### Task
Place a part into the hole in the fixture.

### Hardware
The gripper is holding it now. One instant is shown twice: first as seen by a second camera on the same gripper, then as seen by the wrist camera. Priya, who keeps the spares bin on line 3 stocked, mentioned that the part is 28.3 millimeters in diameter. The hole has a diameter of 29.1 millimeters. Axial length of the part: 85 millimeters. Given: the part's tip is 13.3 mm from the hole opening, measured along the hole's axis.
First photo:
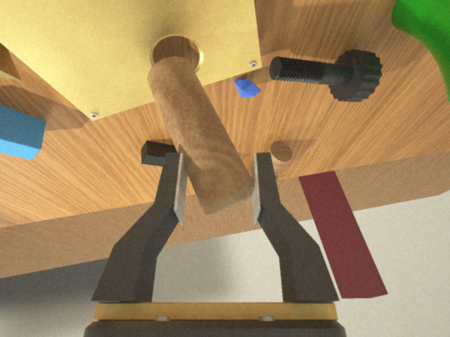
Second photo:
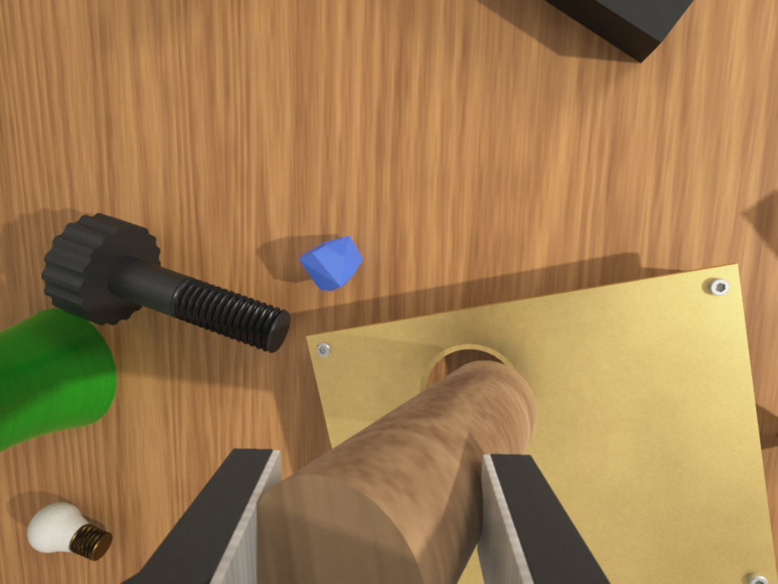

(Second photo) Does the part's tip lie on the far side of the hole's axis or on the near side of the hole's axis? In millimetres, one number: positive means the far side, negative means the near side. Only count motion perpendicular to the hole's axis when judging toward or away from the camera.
-1.1
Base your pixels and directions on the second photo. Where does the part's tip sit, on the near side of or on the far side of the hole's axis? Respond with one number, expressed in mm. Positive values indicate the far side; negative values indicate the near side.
-1.1
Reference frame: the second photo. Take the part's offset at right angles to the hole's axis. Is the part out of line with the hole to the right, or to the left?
right
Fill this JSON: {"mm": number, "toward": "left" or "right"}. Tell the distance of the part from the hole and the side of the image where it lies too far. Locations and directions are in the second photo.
{"mm": 5.3, "toward": "right"}
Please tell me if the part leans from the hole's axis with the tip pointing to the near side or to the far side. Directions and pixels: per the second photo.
far side
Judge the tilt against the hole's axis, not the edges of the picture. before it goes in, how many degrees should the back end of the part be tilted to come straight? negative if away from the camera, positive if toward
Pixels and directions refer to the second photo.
-5°
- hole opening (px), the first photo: [176, 58]
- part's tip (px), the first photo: [170, 76]
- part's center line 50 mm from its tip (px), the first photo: [203, 143]
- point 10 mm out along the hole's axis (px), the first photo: [178, 70]
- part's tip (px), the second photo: [487, 408]
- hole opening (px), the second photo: [470, 393]
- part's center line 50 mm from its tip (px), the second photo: [424, 476]
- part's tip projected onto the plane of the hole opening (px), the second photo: [487, 391]
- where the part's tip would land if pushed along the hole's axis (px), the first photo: [168, 61]
